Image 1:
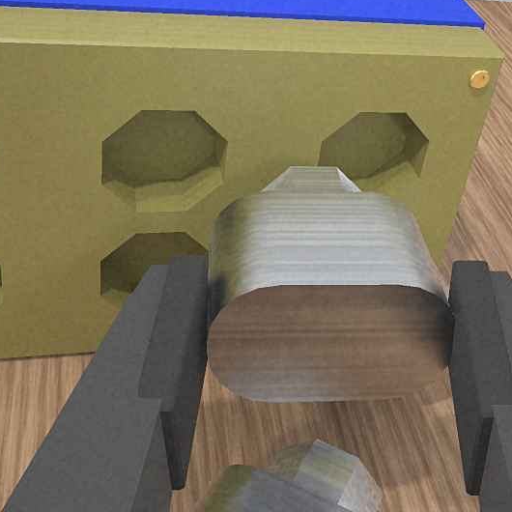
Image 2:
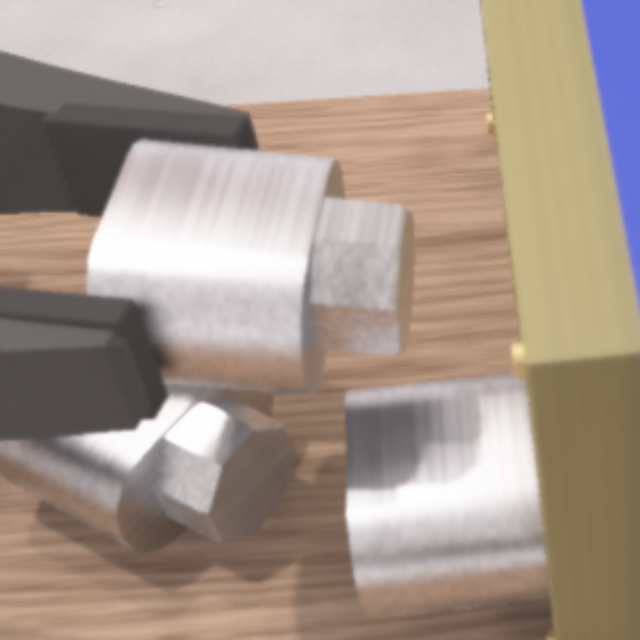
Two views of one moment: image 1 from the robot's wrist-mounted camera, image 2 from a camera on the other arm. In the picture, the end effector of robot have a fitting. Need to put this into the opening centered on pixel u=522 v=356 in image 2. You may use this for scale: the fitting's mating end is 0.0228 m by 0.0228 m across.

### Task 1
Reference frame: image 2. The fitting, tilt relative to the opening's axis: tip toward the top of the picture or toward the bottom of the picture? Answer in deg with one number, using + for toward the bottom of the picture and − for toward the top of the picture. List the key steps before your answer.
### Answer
Tip at (406, 282)
30 mm back along its center line: (212, 265)
If it were straight, that would be at (212, 302)
The difference has a component of 36.8 px toward the top of the picture
At about 6.61 px/mm, that's 36.8 / 6.61 = 5.6 mm
Its back end leans asin(5.6 / 30) = 11° that way, so its tip points toward the bottom of the picture
So: 11

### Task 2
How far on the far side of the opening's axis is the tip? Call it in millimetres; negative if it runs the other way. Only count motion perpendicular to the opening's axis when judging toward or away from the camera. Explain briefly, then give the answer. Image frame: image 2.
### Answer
Image 2: tip at (406, 282), opening at (522, 356)
Image 1: tip at (309, 211), opening at (372, 161)
Let g be the gap along the axis, d the offset away from image 2's camera, and s the offset downward in image 2
s ≈ -12.8 mm
In image 2 it looks 16.8 mm out along the axis: 1.0 g = 16.8
In image 1 it looks -16.6 mm across the axis (right is positive): -0.97 d + 0.22 s = -16.6
Solving: g = 16.8 mm, d = 14.2 mm
So: 14.2

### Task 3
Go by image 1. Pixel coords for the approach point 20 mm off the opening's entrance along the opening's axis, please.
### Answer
(399, 213)

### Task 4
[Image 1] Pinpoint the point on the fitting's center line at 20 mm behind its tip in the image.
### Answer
(319, 266)

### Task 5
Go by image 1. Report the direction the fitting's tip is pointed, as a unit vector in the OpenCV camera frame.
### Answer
[-0.11, -0.47, 0.88]

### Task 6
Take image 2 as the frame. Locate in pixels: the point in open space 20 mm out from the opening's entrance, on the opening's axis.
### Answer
(388, 370)

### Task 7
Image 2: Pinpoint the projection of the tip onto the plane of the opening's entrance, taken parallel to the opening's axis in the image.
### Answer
(512, 272)

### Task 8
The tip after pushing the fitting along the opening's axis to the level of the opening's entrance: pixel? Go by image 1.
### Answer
(292, 167)
